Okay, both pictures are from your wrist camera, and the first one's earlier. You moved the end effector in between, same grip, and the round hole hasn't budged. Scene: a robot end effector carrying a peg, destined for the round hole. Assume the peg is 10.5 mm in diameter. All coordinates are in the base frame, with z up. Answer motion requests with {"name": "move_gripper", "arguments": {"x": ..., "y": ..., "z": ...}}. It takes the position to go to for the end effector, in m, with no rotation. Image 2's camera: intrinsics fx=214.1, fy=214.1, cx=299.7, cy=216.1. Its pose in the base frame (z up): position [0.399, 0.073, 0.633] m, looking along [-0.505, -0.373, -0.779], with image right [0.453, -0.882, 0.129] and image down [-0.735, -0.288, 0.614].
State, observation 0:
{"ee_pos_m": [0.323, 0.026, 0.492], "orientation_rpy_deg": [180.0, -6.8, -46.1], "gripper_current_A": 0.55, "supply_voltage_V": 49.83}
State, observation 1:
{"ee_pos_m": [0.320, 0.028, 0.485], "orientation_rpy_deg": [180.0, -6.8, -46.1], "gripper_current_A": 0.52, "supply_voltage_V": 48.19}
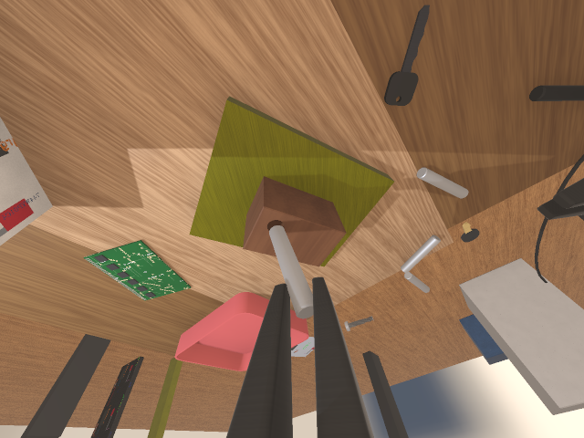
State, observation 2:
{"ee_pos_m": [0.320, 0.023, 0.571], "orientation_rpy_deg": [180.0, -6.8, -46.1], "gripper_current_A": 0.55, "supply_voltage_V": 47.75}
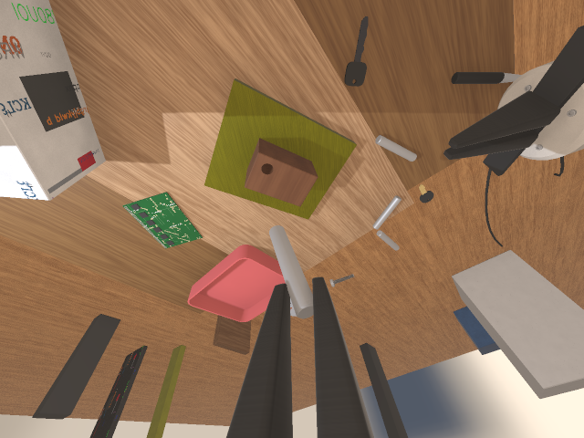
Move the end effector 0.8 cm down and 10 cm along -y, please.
{"name": "move_gripper", "arguments": {"x": 0.320, "y": -0.077, "z": 0.563}}
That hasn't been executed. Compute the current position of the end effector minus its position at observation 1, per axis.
[0.000, -0.005, 0.086]
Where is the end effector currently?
[0.320, 0.023, 0.571]
